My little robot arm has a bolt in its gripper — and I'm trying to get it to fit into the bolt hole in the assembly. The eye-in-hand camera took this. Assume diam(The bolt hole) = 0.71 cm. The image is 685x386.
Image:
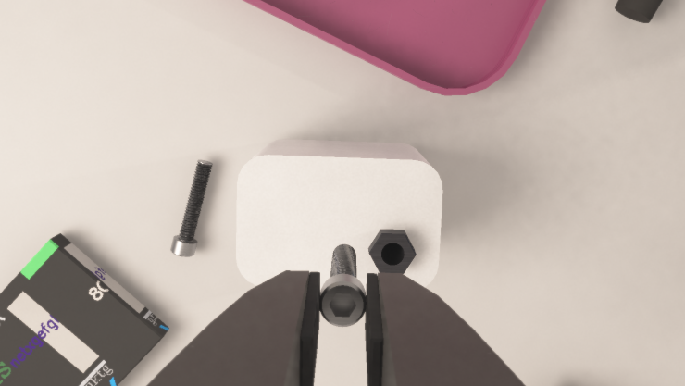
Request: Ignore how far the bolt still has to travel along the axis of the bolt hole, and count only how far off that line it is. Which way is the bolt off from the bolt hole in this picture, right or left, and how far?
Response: Left, 15 mm
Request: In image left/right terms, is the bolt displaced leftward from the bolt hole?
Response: Yes
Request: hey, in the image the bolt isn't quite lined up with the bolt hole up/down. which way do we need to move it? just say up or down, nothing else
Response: down
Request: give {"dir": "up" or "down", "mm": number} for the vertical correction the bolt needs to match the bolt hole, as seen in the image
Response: {"dir": "down", "mm": 10}
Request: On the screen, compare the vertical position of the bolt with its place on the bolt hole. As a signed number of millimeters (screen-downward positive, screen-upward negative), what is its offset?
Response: -10 mm
